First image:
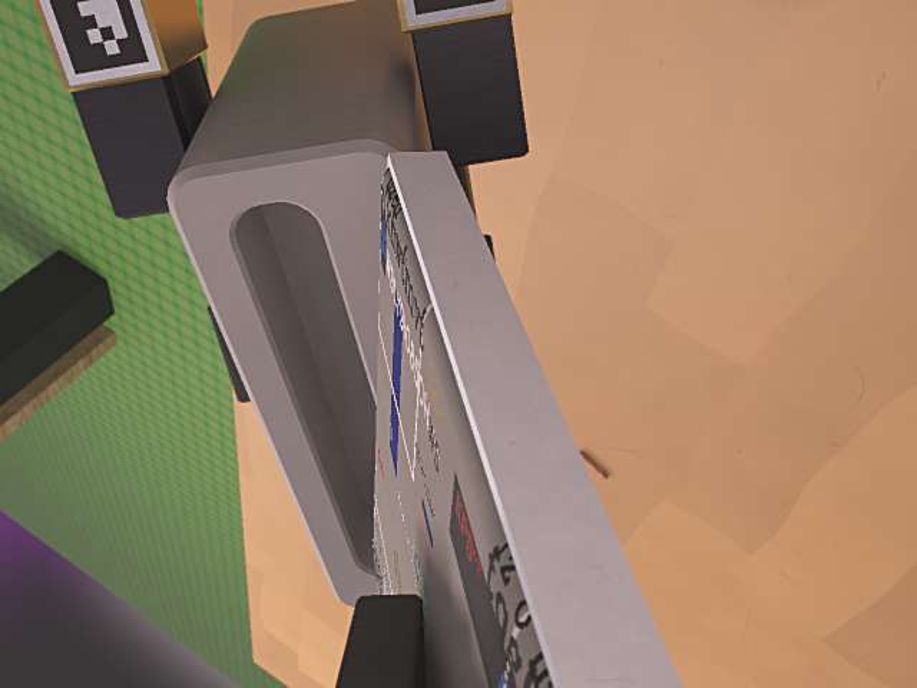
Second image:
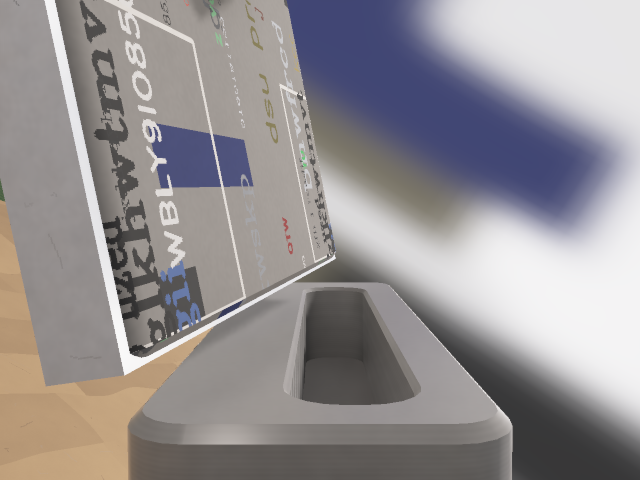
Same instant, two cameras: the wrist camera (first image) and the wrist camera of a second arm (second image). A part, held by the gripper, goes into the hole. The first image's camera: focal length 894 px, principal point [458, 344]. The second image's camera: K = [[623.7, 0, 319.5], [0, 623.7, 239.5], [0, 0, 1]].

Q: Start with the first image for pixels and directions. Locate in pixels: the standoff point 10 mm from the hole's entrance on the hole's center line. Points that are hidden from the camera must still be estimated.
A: [336, 464]
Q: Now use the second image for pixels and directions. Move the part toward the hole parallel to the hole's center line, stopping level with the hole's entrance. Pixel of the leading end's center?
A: [252, 332]
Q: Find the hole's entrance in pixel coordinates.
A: [340, 320]
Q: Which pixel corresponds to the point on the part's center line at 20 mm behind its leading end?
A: [225, 164]
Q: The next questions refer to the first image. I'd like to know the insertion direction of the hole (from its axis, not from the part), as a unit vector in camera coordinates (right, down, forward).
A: [-0.01, -0.63, 0.78]
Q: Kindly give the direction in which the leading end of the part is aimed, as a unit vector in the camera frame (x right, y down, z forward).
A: [-0.20, -0.59, 0.78]
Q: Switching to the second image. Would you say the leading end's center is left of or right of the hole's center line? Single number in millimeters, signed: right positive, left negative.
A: -13.8
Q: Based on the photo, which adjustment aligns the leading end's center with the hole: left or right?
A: Right
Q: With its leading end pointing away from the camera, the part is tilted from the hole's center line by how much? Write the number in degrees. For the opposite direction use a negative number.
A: -1
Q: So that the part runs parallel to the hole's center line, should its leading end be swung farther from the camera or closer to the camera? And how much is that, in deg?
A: 1° farther
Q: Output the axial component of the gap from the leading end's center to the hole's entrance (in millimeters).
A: 5.6
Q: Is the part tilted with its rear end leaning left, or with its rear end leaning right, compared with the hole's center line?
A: Left
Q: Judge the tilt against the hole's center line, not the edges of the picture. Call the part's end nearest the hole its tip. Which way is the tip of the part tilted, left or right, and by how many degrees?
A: Right, 11 degrees
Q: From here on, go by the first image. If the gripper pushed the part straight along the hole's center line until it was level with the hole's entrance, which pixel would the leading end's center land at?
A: [407, 371]
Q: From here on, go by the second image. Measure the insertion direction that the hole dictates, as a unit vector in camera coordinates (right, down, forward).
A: [0.00, 1.00, 0.05]
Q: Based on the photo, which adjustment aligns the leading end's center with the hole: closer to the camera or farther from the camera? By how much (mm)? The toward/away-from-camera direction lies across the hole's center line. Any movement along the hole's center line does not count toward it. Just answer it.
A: 8.9 mm farther
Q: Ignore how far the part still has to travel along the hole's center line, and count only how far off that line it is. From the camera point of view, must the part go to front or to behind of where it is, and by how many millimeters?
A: To behind, 8.9 mm
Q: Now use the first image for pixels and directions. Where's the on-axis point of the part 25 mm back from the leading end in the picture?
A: [433, 508]
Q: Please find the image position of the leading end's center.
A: [405, 394]
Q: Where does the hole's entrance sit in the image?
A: [342, 422]
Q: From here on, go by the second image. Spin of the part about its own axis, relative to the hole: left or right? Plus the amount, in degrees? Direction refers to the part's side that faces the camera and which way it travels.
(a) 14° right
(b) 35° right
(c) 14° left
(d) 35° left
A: c
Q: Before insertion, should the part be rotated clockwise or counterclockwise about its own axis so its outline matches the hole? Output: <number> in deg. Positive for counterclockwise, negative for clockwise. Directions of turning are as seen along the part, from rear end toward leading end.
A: 14
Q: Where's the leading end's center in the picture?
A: [252, 295]
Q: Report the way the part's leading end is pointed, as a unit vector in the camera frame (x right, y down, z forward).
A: [0.19, 0.98, 0.04]
